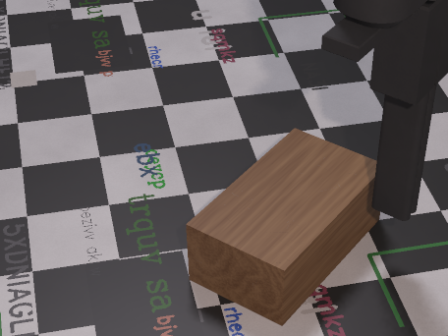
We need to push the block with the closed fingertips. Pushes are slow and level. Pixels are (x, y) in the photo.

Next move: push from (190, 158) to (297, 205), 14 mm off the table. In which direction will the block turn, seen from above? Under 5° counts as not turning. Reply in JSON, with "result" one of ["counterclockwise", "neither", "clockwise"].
{"result": "clockwise"}
